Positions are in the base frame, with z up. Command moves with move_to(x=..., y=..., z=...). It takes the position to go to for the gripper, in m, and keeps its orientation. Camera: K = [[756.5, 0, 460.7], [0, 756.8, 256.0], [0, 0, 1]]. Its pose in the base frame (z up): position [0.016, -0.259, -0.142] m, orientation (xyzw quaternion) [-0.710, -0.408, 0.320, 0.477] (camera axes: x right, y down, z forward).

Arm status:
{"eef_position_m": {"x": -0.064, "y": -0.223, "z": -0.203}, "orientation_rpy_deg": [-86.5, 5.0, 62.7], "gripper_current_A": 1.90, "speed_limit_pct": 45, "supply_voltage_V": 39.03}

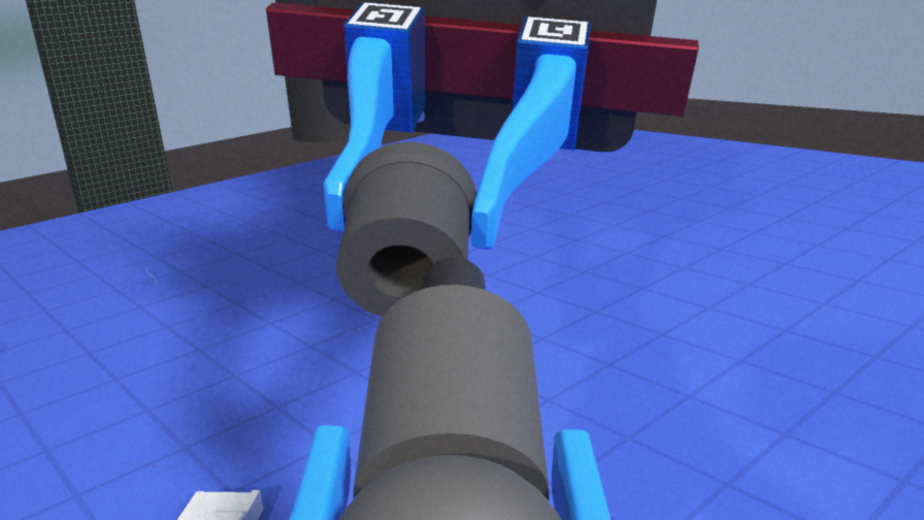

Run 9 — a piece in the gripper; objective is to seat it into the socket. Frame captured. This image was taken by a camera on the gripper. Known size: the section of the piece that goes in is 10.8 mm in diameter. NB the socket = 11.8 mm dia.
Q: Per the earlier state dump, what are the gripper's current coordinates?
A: {"x": -0.064, "y": -0.223, "z": -0.203}
